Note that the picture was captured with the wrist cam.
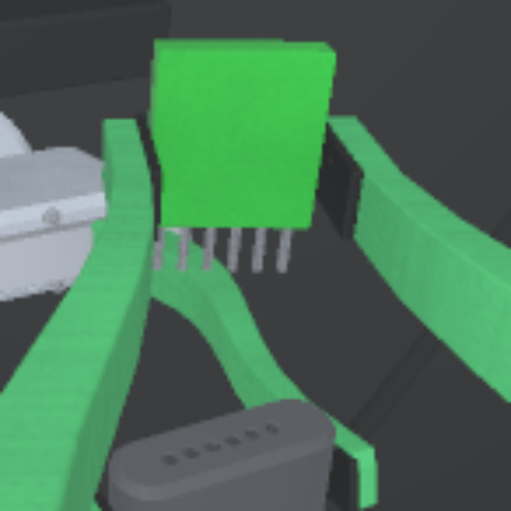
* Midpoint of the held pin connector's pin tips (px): x=219, y=268
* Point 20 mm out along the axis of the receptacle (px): x=233, y=332
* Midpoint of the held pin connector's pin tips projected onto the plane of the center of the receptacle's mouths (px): x=205, y=418
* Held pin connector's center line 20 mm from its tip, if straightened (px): x=231, y=140
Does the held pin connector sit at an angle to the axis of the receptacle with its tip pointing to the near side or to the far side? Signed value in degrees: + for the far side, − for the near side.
-1
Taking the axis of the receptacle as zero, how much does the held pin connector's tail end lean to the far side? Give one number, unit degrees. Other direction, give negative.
+1
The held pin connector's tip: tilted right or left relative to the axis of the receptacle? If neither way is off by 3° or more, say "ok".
ok
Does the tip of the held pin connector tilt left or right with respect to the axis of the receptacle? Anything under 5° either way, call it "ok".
ok
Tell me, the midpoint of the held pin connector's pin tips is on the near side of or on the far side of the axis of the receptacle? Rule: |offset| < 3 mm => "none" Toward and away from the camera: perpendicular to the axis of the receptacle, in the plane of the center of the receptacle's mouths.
Far side
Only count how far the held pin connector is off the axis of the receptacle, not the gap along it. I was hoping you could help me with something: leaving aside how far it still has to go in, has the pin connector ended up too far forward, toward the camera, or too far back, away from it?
back
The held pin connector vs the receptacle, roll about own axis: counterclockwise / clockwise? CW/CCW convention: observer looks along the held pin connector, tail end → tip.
Clockwise
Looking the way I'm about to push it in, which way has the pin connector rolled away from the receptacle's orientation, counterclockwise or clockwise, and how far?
Clockwise, 21°.
